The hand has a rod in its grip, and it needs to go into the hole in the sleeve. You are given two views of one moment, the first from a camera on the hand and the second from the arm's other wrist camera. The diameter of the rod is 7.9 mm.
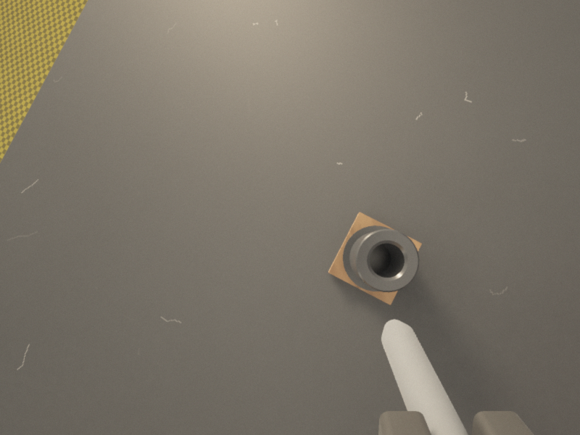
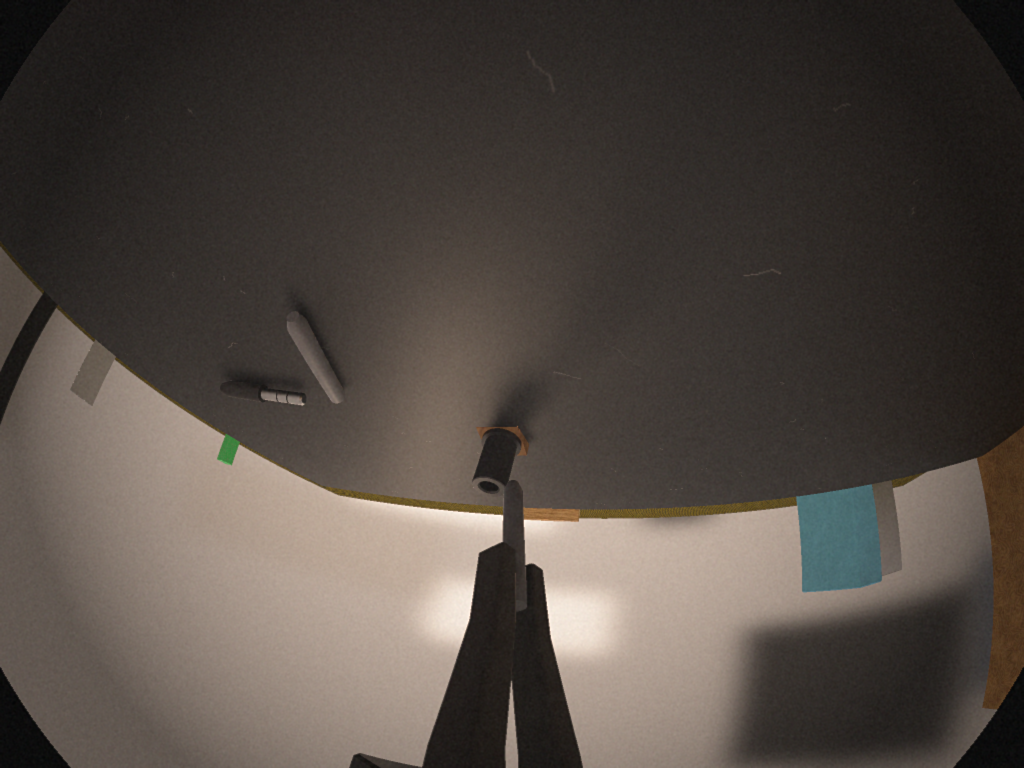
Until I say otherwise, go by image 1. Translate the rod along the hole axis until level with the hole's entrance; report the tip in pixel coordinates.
(391, 326)
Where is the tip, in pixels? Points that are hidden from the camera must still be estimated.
(393, 328)
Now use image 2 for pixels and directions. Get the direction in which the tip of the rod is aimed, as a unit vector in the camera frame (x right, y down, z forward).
[0.00, -0.44, 0.90]
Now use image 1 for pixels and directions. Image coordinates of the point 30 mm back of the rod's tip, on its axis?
(428, 406)
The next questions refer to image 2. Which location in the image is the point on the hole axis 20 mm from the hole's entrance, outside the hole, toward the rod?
(477, 525)
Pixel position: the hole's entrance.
(488, 487)
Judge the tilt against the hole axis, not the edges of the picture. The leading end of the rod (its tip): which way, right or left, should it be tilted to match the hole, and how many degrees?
Right, 9°
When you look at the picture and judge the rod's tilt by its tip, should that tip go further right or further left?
The tip should go further right.
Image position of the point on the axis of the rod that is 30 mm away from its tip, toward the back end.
(513, 539)
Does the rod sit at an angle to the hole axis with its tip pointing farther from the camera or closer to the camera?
Farther
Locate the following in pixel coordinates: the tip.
(513, 484)
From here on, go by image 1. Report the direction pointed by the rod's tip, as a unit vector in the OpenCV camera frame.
[0.00, -0.25, 0.97]
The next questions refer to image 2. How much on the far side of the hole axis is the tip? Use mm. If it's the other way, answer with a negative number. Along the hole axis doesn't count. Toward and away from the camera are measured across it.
-13
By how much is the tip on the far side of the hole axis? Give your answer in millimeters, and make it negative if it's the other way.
-13
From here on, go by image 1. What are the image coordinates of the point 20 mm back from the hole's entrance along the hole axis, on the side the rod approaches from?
(400, 263)
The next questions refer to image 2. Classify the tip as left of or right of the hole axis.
Right
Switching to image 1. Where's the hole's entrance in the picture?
(387, 260)
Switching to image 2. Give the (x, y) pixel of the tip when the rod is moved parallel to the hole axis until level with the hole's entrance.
(514, 477)
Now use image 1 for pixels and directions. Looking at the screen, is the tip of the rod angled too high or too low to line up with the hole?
Too high
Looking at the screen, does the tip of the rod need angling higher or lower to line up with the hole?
Lower
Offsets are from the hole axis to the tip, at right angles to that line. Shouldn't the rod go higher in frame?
Yes
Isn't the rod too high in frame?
No
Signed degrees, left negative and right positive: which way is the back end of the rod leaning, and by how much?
+4°
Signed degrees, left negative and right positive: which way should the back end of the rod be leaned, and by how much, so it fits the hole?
-4°
